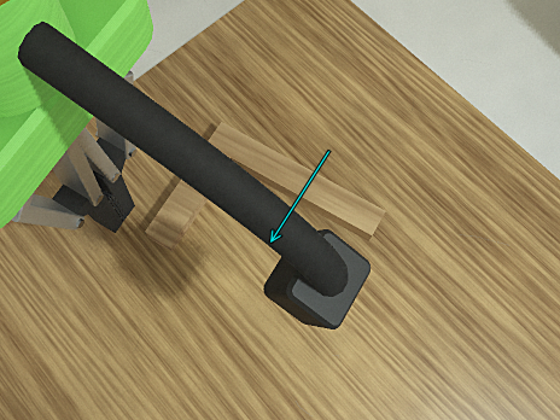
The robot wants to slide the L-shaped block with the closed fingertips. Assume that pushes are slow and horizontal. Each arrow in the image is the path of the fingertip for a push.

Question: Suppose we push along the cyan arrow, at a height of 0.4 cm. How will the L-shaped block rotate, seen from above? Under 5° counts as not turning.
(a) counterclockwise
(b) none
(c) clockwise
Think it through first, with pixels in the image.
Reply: The push goes from (329, 151) to (271, 241).
In the image, it goes mostly down.
The center of mass is at (255, 186).
The push's line passes right of the center of mass.
Pushing down, right of the center of mass, turns it clockwise.
Answer: c
